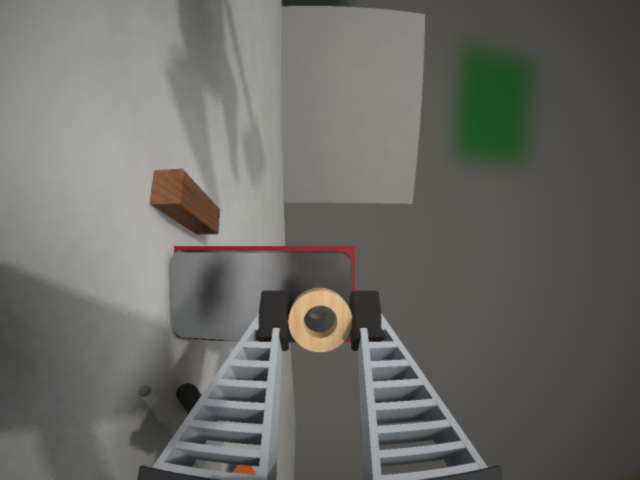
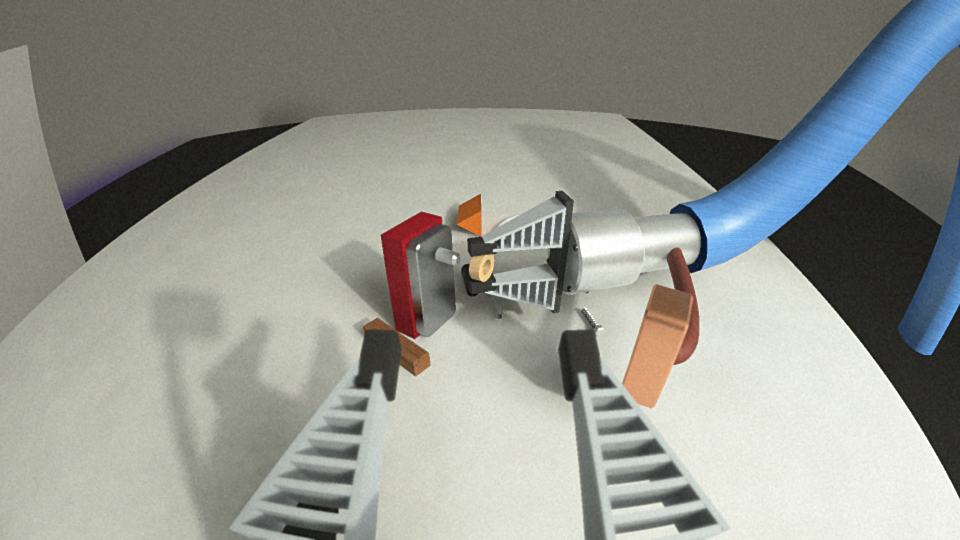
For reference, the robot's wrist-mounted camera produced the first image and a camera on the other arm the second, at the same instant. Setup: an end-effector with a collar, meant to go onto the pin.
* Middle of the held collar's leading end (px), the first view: [319, 317]
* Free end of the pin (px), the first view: [317, 307]
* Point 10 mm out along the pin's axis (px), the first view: [317, 311]
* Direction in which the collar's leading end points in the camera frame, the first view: [-0.04, 0.02, 1.00]
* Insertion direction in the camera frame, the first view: [-0.02, 0.04, 1.00]
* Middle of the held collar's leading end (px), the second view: [476, 264]
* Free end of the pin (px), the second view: [458, 260]
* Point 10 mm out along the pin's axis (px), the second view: [470, 263]
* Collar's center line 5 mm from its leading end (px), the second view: [483, 266]
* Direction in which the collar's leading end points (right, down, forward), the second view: [-0.85, -0.25, 0.46]
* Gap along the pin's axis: 14.9 mm
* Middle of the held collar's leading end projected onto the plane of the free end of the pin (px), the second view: [459, 258]
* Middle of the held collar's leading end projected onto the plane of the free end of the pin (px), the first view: [318, 309]

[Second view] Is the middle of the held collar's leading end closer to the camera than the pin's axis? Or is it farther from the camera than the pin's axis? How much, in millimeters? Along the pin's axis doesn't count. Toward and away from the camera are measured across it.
Farther, 0.4 mm
